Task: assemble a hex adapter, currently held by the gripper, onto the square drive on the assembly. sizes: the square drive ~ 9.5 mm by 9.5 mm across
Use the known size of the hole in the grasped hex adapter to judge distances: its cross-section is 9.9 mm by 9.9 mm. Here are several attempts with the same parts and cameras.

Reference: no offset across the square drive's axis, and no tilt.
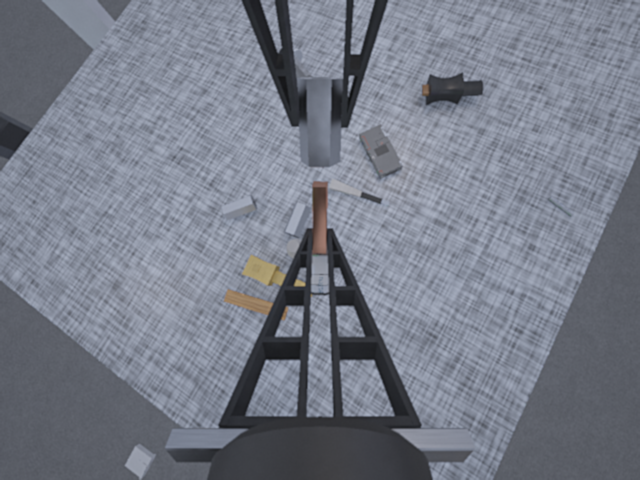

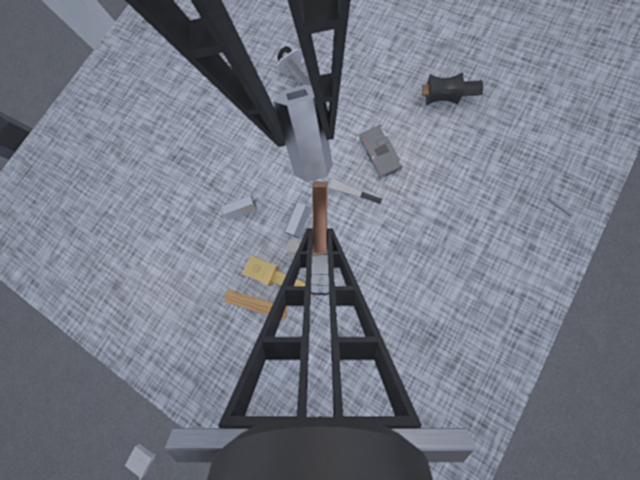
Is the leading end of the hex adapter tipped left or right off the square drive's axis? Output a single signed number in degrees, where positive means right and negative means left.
10
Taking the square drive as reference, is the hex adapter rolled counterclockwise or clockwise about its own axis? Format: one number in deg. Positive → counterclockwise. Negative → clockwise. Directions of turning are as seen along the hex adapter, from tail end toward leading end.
15
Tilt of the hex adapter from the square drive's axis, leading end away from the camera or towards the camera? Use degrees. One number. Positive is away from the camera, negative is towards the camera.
14
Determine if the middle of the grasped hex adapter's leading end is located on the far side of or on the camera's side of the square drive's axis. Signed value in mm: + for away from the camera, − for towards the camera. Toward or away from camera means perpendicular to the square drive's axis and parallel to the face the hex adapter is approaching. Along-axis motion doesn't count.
-3
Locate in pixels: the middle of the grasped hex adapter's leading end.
(313, 170)
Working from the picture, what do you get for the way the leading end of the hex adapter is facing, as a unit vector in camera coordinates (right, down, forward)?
[0.17, 0.66, 0.73]

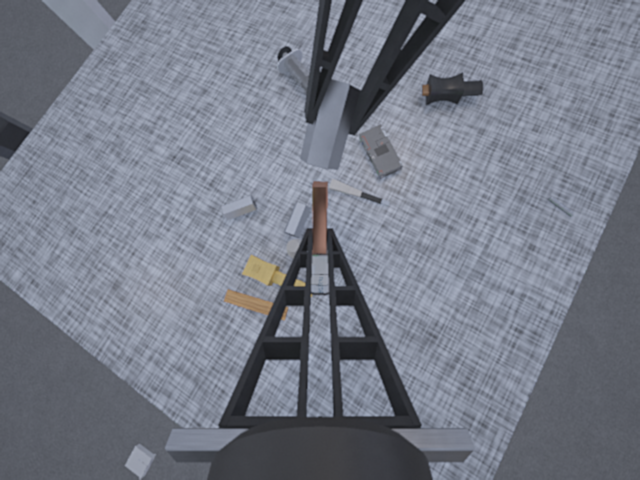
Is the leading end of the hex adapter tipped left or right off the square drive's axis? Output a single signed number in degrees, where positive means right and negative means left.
-14
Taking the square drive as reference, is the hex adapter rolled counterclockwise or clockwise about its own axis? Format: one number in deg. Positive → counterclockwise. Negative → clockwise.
-4
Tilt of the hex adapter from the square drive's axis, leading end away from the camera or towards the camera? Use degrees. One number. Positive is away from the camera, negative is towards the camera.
-9
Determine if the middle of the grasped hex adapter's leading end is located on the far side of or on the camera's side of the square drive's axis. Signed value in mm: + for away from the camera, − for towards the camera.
-1
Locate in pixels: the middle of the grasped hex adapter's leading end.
(319, 164)
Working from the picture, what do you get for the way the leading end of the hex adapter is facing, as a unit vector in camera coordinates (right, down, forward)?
[-0.25, 0.88, 0.40]

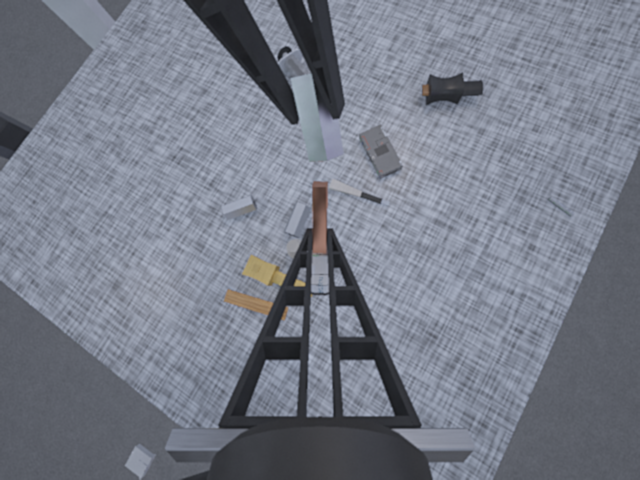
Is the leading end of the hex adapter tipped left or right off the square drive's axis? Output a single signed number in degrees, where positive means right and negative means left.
12
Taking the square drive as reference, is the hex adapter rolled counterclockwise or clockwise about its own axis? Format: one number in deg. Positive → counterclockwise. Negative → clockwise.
-21
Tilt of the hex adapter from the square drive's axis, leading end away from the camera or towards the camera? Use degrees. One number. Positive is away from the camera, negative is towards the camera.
-1
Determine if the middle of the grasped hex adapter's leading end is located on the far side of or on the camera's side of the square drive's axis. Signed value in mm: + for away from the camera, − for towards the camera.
4
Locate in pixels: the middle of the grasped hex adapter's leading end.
(325, 155)
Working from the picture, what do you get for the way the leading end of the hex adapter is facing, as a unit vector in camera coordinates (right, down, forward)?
[0.20, 0.83, 0.52]

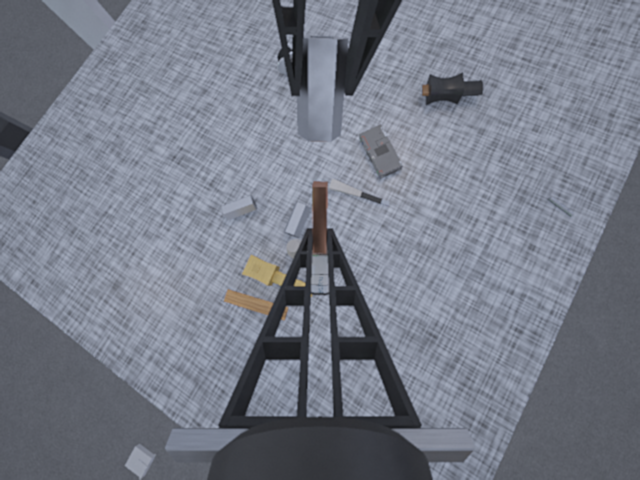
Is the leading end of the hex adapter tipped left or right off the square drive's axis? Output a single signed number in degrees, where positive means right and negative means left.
-2
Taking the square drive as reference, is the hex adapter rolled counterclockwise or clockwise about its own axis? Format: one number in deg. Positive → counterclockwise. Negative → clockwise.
5
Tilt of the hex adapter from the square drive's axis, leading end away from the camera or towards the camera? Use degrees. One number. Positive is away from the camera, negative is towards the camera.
7
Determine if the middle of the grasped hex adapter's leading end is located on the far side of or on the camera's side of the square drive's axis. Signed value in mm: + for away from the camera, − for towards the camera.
-5
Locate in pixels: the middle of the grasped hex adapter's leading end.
(319, 135)
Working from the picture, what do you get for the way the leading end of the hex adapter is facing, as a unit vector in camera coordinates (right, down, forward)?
[-0.03, 0.76, 0.65]

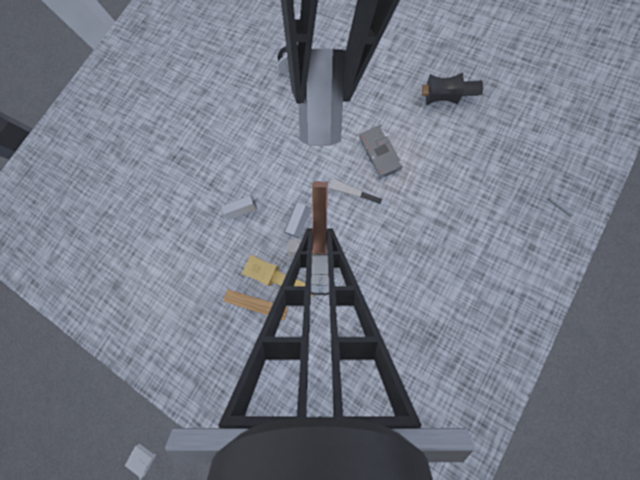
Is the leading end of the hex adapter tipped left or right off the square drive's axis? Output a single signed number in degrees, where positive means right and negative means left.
0
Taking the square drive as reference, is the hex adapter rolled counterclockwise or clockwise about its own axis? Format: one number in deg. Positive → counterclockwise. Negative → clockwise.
0
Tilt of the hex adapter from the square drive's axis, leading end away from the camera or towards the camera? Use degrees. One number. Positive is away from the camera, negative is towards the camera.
0
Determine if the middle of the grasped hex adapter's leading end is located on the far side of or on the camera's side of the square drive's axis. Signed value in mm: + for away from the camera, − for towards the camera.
0
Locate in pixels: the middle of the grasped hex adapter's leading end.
(320, 141)
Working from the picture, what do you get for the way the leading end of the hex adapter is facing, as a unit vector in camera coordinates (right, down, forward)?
[0.00, 0.83, 0.55]

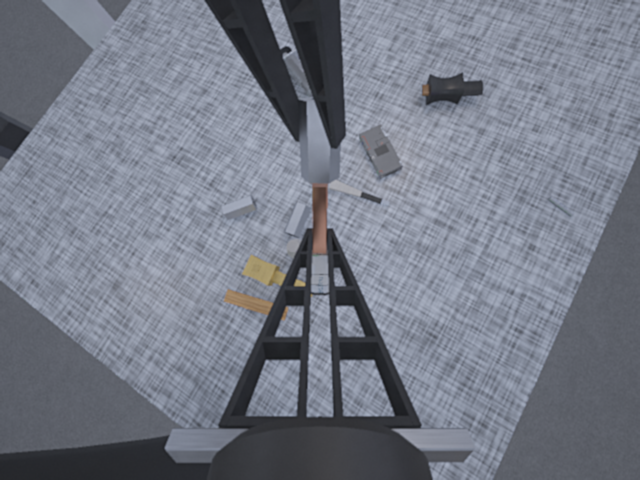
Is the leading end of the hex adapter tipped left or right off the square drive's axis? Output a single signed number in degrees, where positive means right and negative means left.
0
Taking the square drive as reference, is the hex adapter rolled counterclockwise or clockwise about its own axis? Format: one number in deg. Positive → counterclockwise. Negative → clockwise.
0
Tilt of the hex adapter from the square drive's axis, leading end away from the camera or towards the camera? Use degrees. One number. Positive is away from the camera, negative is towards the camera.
0
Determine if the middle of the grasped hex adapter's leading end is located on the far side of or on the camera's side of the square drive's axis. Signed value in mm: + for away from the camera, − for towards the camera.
0
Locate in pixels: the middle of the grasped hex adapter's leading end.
(320, 177)
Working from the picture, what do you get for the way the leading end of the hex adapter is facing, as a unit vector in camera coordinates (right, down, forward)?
[0.00, 0.84, 0.55]

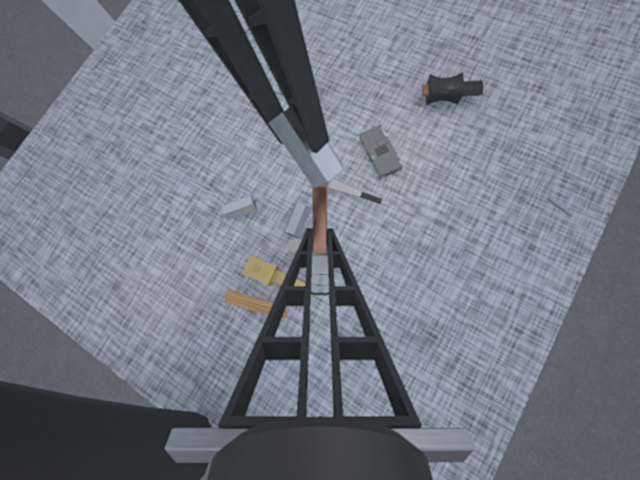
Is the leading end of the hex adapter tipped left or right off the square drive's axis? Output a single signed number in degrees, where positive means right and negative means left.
33
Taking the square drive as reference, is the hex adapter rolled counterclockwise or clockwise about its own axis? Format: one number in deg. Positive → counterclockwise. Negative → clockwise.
-27
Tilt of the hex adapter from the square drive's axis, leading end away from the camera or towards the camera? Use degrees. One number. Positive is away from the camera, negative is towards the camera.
-3
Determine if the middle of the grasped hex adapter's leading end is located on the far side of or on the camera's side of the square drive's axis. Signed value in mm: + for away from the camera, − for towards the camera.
-2
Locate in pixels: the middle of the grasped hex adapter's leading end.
(328, 175)
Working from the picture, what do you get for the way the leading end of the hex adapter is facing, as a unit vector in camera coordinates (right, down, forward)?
[0.55, 0.73, 0.41]
